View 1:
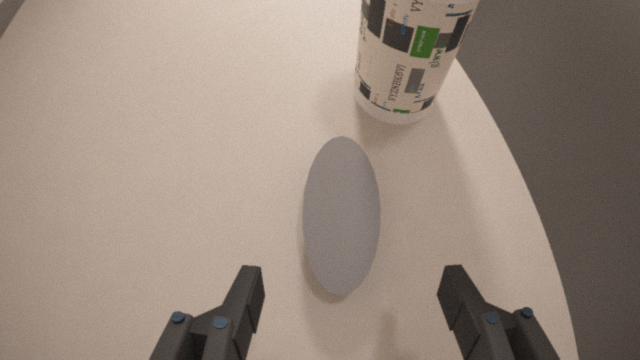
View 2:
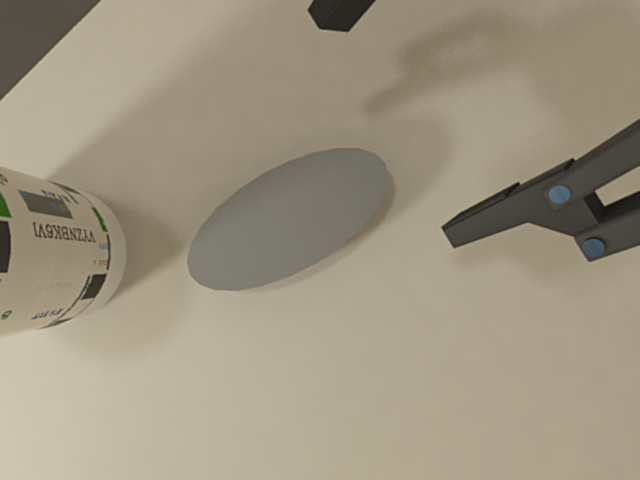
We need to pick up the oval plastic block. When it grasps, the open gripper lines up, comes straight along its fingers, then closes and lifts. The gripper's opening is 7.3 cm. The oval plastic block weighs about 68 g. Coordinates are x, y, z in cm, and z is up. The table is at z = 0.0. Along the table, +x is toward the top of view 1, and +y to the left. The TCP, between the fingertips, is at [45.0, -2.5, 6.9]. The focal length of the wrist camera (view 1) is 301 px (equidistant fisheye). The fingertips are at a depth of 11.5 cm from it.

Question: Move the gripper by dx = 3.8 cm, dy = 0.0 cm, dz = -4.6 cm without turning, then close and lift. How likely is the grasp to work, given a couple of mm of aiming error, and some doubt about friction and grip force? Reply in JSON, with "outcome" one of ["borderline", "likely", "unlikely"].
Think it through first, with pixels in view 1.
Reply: Open fingertips: [283, 220] and [407, 221]
Their height above the table: 2.3 cm
Way in: clear.
The fingers overlap it by 0.6 cm from their tips.
Width at the pads: 4.5 cm
Once gripped, the pads press on it about 5° from head-on.
Weight: about 68 g
Center of mass: [341, 214]
The pads can hold that.
Answer: {"outcome": "likely"}
